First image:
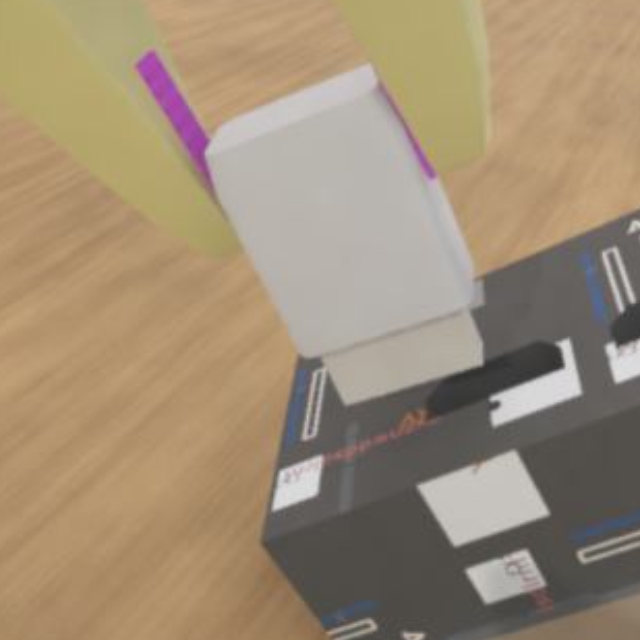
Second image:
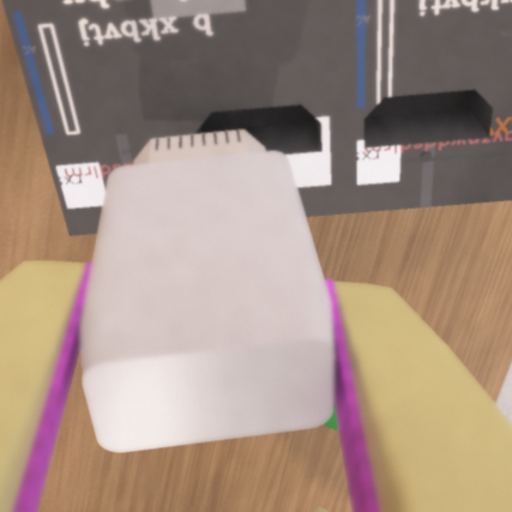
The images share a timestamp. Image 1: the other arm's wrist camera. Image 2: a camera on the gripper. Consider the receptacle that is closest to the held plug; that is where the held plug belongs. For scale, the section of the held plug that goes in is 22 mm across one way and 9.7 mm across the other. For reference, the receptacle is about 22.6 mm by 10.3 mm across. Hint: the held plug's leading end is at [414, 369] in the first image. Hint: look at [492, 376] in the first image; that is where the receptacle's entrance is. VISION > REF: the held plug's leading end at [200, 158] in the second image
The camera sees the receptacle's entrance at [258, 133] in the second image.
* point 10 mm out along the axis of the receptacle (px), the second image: [260, 166]
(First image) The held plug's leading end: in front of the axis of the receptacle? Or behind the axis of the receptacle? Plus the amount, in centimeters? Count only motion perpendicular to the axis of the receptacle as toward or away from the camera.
behind, 0.25 cm
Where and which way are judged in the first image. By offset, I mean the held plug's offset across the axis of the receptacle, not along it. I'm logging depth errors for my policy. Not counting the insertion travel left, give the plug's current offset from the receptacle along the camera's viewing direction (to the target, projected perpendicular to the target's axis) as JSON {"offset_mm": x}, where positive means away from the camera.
{"offset_mm": 2.5}
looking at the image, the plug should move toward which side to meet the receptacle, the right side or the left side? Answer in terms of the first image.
the right side
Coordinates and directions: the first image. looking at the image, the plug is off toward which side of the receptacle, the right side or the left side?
the left side
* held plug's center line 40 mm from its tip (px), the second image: [211, 365]
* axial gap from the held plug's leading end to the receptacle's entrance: 0.64 cm
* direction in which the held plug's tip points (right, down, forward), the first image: [0.39, 0.78, 0.49]
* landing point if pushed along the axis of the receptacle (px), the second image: [201, 137]
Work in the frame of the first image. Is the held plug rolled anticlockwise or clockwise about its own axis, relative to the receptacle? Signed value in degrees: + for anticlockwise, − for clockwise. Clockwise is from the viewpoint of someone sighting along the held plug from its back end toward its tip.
-2
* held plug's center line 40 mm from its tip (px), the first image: [305, 133]
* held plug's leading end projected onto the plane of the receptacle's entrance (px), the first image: [432, 400]
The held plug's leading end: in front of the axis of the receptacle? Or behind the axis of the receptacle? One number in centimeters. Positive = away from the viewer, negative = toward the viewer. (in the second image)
0.09
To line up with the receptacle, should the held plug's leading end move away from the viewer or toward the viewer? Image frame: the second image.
toward
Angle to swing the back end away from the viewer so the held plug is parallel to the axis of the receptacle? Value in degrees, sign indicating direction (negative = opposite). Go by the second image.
1
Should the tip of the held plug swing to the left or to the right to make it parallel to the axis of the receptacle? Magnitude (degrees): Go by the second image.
right, 4 deg
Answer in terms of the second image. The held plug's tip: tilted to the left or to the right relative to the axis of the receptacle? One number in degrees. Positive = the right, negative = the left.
-4
